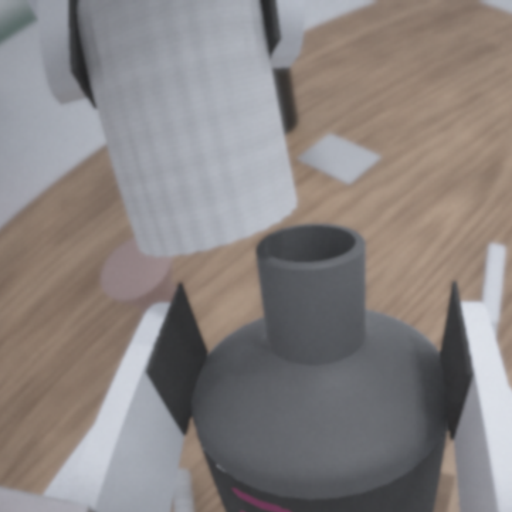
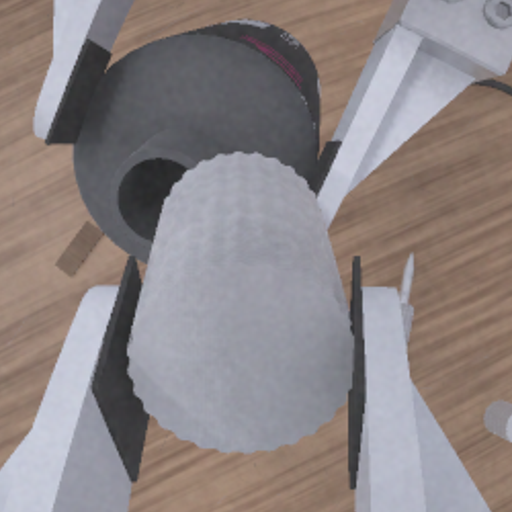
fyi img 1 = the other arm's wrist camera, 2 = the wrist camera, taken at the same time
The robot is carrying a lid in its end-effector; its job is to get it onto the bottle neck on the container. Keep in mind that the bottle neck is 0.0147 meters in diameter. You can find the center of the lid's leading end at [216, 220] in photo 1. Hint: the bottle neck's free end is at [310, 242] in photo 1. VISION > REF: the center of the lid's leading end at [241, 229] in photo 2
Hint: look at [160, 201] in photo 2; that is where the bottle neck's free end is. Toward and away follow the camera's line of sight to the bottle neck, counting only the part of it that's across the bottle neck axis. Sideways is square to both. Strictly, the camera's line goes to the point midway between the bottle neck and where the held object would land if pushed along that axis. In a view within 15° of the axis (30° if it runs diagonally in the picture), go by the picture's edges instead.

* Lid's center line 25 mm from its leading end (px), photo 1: [171, 28]
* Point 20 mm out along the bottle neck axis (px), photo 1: [303, 89]
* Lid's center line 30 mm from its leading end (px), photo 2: [243, 364]
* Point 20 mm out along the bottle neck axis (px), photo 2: [119, 255]
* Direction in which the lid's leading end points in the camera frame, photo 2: [-0.07, -0.56, 0.83]
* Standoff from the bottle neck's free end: 4.4 mm
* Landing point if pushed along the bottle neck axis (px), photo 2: [245, 218]
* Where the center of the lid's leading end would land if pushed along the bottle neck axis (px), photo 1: [221, 251]
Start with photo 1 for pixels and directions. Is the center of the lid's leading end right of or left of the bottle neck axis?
Left
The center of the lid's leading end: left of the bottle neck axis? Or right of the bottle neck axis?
Left
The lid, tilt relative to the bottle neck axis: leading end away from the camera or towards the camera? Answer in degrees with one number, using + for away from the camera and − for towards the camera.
-3
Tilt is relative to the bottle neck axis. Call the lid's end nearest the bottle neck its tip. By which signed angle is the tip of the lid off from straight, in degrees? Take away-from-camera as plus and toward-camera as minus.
-3°
